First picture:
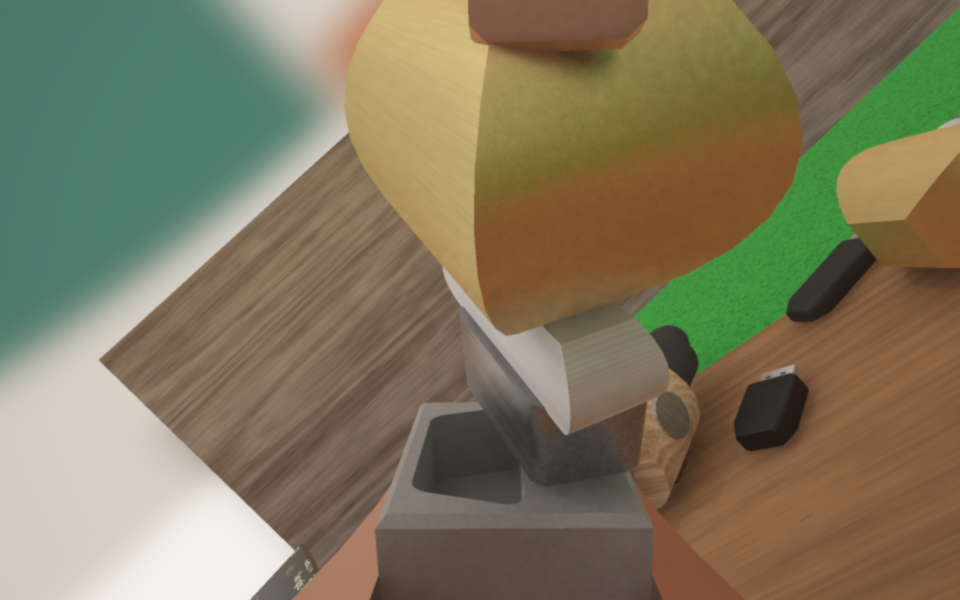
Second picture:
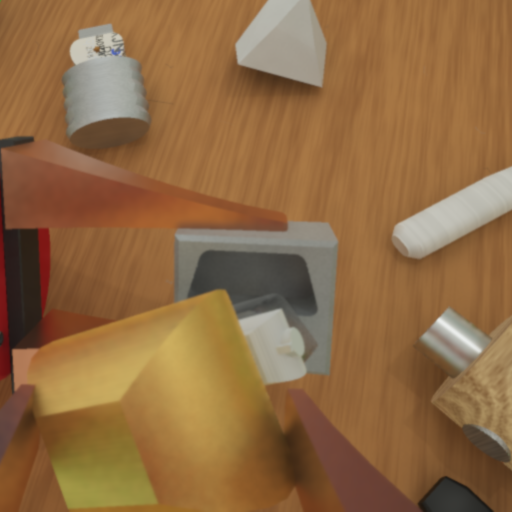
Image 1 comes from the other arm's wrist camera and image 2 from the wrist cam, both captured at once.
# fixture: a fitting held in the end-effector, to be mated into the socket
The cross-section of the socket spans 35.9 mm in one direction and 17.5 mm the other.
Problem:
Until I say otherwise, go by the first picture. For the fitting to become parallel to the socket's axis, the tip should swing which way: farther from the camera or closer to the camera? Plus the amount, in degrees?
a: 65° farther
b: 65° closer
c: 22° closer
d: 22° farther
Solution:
c

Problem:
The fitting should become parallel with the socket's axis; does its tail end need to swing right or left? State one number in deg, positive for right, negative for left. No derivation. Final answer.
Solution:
+2

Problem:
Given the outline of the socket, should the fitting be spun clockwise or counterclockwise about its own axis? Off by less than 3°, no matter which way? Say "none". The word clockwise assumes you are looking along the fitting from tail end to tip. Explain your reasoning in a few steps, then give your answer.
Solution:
Across its tip, its midline runs from [498, 432] to [578, 400]
Matched to the socket, that would run from [493, 417] to [586, 414]
So it's rolled about 26° counterclockwise
Final answer: clockwise
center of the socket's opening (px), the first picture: [471, 447]
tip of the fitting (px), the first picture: [539, 415]
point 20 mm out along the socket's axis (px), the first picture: [466, 338]
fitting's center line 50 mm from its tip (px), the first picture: [534, 127]
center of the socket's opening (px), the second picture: [251, 282]
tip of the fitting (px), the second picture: [249, 331]
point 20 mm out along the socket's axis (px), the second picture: [249, 308]
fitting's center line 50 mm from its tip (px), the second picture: [149, 411]
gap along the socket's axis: 5.8 mm
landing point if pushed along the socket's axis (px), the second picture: [249, 323]
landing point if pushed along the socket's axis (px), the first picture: [540, 446]

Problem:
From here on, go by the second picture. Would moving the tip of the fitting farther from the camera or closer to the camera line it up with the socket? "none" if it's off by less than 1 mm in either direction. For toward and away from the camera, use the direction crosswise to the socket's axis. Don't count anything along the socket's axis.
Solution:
closer

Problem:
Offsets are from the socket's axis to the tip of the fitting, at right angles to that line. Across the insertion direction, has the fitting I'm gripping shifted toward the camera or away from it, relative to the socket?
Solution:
It has shifted away from the camera.
